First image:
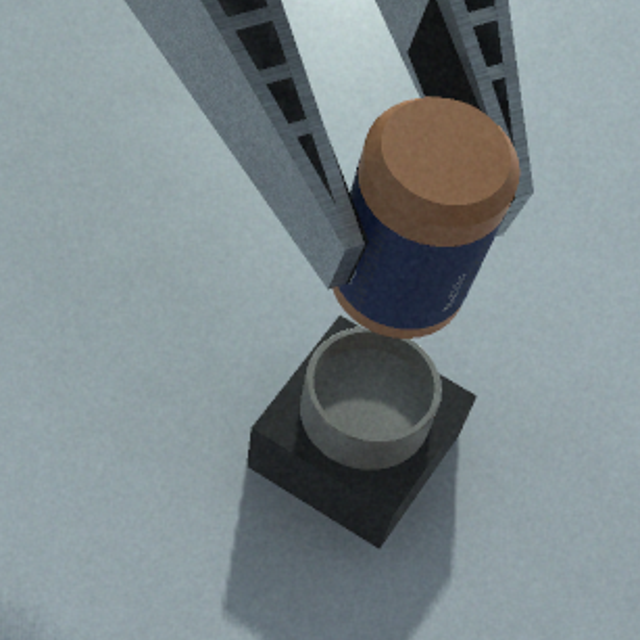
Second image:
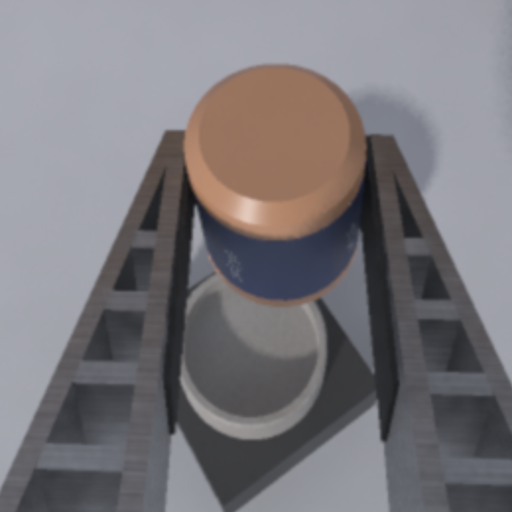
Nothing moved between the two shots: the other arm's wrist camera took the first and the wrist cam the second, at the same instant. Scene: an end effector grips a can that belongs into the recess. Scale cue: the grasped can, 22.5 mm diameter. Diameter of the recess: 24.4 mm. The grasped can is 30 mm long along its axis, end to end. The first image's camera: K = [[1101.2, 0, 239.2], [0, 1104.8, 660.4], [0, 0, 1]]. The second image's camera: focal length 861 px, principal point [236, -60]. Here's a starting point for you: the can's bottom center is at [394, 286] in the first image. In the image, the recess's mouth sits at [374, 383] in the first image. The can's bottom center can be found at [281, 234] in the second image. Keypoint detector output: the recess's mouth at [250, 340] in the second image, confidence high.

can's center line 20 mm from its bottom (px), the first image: [427, 201]
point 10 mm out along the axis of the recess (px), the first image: [382, 352]
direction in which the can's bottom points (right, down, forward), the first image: [-0.11, 0.31, 0.94]
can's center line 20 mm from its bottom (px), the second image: [276, 169]
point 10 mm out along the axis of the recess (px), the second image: [249, 323]
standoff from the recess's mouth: 37.3 mm
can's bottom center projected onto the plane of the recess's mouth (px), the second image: [281, 312]
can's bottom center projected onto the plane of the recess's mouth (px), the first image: [359, 411]

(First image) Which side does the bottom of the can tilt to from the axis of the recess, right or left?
left

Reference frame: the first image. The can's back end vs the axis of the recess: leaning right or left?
right

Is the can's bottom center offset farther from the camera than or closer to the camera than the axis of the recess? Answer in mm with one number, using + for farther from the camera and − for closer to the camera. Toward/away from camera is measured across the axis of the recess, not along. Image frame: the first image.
-7.3

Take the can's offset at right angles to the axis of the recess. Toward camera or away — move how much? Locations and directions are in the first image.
7.3 mm away from the camera.

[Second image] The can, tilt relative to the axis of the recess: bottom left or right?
right

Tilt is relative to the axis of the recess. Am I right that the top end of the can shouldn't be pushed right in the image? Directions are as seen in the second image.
No
